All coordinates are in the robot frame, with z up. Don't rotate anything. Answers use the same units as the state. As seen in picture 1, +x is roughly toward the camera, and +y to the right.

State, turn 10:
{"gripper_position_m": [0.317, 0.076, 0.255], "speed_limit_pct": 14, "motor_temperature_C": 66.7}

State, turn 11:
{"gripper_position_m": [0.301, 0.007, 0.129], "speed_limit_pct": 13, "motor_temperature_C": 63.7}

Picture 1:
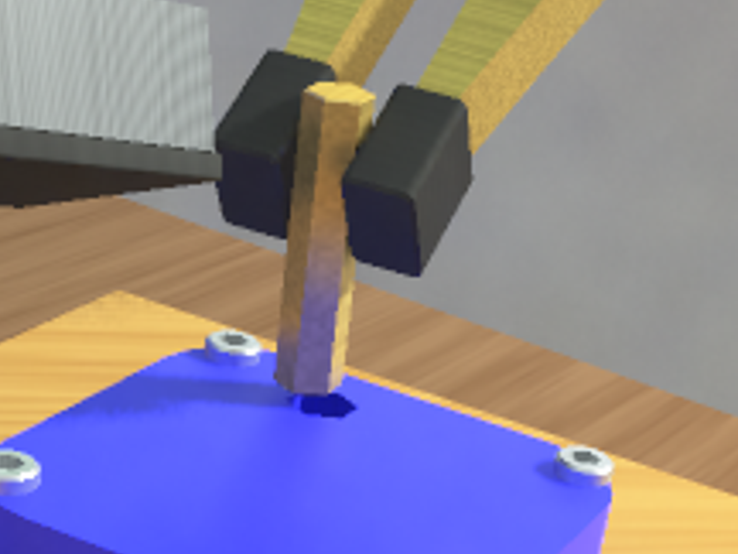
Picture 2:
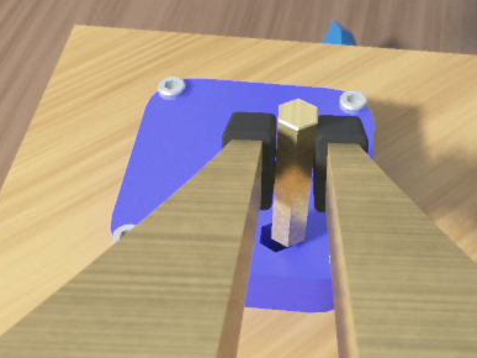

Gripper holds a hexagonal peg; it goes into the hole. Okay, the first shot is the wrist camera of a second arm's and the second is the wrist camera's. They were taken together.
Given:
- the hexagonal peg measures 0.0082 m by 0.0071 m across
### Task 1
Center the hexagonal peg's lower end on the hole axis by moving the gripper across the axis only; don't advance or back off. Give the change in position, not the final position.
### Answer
[0.001, 0.002, 0.000]
